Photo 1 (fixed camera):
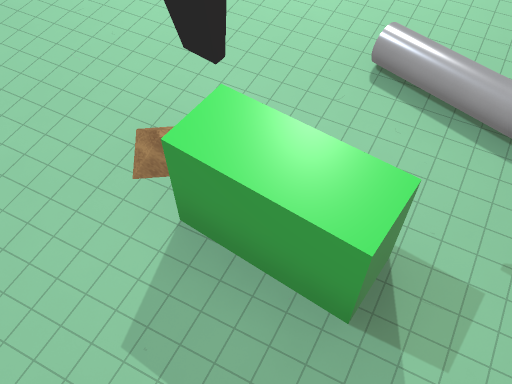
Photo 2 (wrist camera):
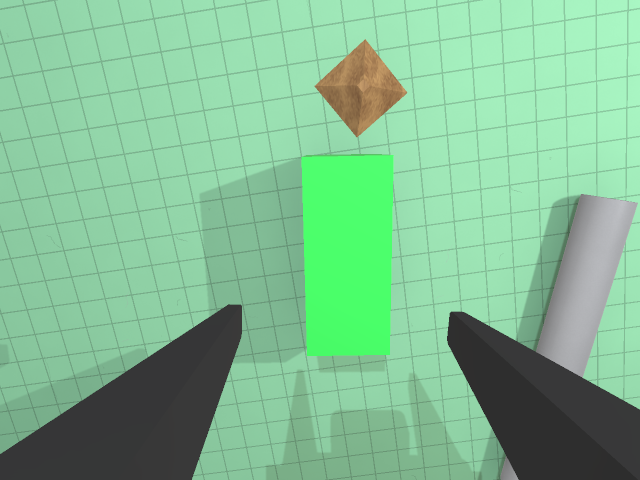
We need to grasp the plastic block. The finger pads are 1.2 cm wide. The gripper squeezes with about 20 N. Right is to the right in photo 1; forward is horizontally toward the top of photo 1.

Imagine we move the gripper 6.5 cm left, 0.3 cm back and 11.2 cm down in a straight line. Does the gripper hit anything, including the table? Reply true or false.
true
